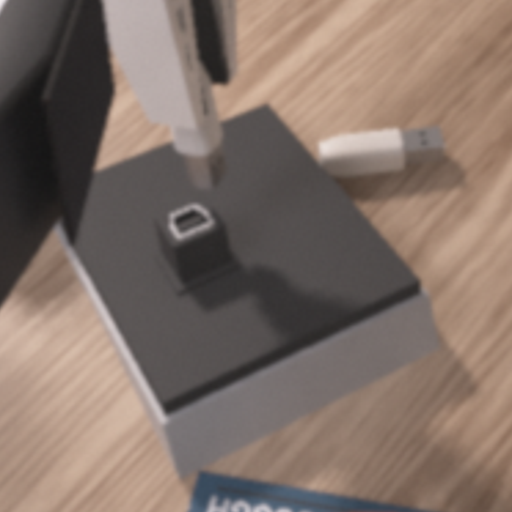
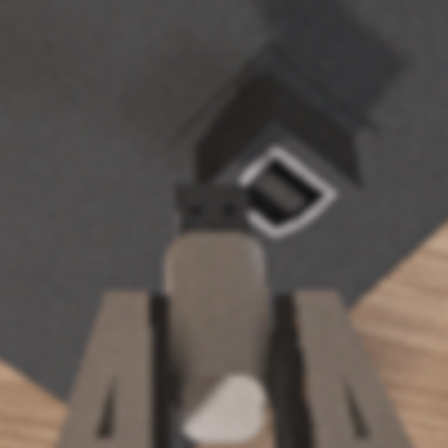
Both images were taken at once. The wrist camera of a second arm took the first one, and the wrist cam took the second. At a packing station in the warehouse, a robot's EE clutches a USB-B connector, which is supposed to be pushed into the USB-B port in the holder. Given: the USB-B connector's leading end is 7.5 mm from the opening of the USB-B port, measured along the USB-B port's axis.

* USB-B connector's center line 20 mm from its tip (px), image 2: (216, 315)
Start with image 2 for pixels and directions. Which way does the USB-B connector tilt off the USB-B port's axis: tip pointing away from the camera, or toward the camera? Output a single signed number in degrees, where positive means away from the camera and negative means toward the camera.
-1
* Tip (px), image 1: (207, 178)
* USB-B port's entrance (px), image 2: (279, 195)
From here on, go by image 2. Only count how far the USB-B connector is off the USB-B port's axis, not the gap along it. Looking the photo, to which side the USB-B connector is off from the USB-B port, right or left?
Left
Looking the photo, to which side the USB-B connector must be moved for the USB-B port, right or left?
Right
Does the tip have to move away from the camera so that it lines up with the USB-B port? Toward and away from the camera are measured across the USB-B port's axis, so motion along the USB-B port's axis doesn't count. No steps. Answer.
Yes
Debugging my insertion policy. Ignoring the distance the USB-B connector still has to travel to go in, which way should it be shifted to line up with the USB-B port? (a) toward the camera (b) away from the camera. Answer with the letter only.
b
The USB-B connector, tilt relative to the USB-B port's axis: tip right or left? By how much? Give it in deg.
Left, 1°
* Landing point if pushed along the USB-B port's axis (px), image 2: (209, 176)
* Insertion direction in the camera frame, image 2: [0.02, -0.57, 0.82]
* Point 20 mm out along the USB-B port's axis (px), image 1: (176, 159)
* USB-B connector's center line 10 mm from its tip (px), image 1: (200, 148)
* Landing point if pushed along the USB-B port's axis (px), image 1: (212, 200)
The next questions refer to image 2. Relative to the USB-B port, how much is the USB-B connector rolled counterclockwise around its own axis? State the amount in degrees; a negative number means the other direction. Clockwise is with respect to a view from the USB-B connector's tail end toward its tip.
40
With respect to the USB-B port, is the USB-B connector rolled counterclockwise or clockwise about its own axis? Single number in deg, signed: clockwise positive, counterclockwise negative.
-40
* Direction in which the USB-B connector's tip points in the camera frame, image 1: [0.10, 0.82, 0.57]
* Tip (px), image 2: (210, 210)
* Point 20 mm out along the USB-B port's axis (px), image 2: (287, 291)
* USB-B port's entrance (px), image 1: (189, 220)
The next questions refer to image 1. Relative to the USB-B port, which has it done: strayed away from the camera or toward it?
away
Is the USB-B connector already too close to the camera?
No
